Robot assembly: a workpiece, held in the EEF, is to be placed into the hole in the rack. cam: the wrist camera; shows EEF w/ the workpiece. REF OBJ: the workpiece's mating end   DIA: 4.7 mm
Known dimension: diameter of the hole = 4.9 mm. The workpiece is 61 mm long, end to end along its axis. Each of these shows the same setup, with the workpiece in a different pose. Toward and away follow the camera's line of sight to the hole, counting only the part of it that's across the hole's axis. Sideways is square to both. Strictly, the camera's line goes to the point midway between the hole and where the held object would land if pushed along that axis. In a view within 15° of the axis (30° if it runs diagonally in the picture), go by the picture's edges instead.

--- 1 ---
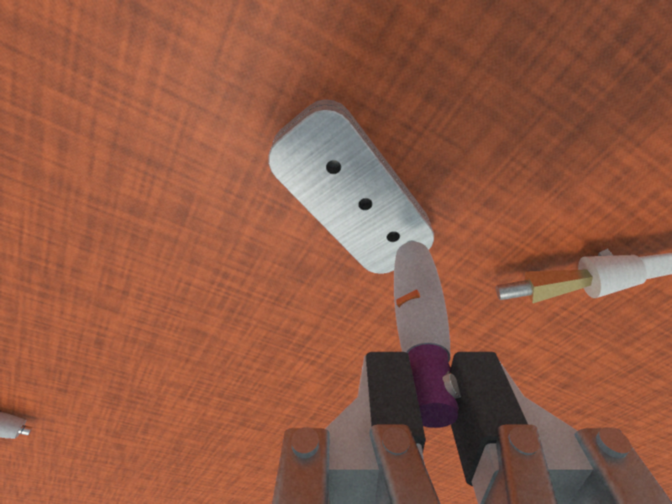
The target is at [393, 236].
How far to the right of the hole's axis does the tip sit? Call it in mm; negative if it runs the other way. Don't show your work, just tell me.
5.3

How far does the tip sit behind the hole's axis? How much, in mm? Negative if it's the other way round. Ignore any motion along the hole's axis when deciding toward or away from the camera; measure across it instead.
-3.1

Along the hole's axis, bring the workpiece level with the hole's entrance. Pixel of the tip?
[406, 226]

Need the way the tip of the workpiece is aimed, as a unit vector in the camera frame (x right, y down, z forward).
[0.08, -0.57, 0.82]

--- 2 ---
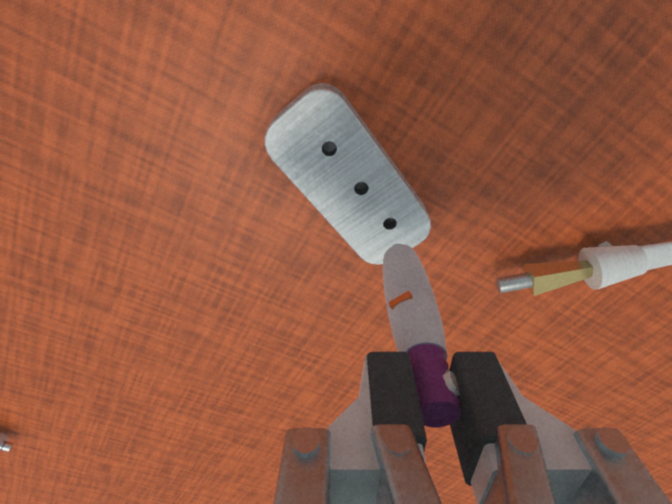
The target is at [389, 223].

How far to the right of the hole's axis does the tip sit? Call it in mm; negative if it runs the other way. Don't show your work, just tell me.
0.4

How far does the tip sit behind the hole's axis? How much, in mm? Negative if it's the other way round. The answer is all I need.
2.6

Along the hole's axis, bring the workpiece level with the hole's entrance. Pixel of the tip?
[392, 229]

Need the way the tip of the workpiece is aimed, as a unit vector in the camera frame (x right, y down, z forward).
[0.00, -0.55, 0.84]

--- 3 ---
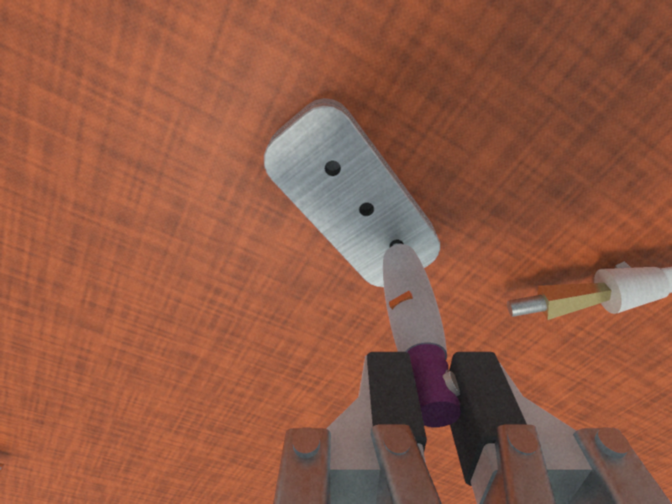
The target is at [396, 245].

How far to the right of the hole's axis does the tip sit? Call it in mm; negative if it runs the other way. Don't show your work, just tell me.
0.0

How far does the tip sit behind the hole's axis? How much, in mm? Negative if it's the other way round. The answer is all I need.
0.0

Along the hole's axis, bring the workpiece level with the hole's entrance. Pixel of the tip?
[396, 245]

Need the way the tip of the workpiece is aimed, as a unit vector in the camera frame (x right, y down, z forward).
[0.00, -0.55, 0.84]

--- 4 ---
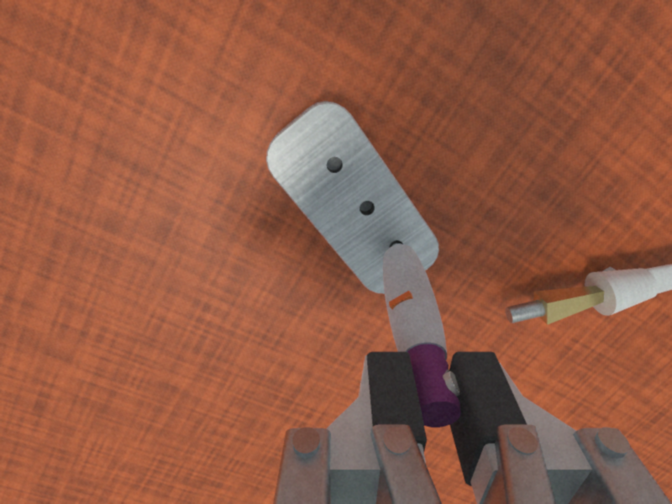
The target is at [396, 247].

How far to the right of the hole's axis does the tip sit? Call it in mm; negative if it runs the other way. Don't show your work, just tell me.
0.0

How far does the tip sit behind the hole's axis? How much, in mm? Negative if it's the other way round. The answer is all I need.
0.0

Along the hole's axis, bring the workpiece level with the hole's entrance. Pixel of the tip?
[396, 247]

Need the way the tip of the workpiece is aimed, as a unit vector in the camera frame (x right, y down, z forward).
[0.00, -0.55, 0.84]

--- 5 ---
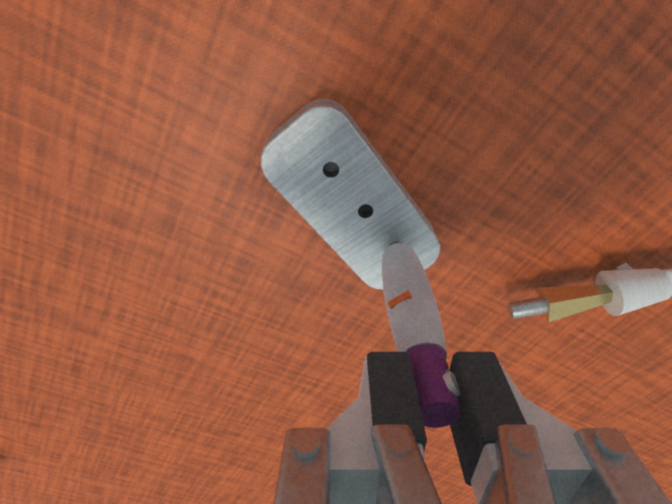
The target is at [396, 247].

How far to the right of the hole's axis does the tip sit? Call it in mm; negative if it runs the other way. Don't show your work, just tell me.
0.0

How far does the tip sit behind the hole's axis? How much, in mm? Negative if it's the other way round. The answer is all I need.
-0.1

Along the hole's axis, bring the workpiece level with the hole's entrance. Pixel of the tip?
[396, 247]

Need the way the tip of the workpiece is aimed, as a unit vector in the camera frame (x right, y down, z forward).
[-0.01, -0.56, 0.83]

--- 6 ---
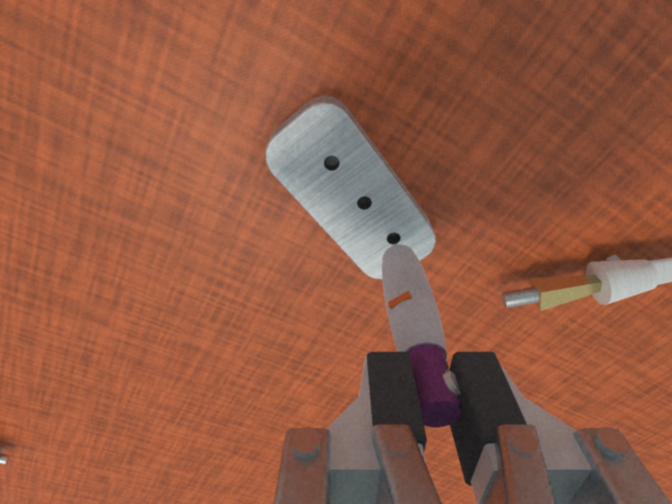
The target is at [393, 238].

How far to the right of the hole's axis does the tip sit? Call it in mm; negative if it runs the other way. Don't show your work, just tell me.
0.0

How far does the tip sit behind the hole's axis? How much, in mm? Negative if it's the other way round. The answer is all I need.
-0.1

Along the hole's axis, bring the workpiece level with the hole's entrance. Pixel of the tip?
[393, 238]

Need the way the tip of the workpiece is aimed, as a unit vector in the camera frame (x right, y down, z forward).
[-0.01, -0.55, 0.84]

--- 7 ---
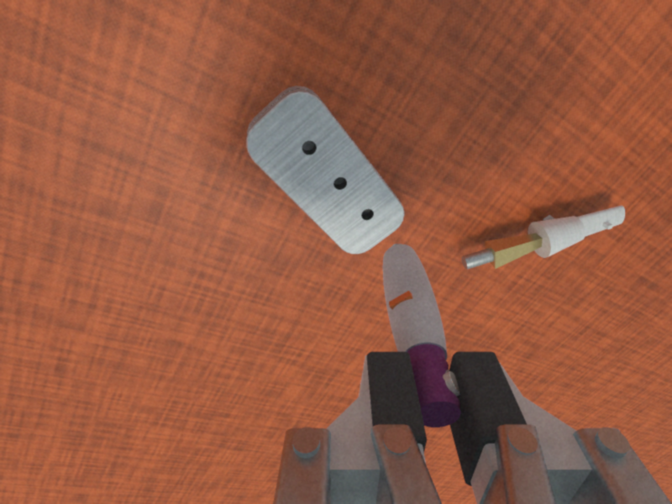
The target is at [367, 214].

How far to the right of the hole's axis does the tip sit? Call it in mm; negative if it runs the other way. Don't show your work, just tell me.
3.6

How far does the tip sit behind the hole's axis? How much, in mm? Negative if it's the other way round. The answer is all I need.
2.2

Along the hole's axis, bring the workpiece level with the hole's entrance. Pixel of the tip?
[378, 214]

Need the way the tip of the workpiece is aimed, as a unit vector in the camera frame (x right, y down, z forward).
[0.00, -0.55, 0.84]

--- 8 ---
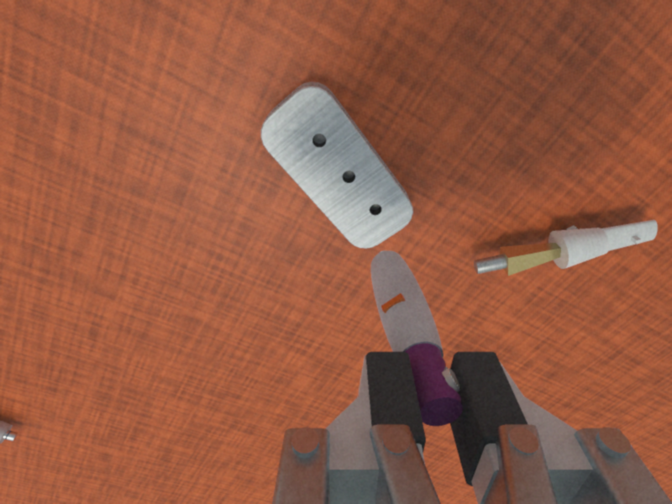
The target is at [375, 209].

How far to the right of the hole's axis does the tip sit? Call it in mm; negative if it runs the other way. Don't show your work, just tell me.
-1.1

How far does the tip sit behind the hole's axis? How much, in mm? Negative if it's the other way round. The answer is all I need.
3.7

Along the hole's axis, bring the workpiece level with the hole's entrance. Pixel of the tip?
[374, 218]

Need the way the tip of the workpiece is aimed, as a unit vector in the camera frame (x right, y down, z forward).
[-0.08, -0.50, 0.86]
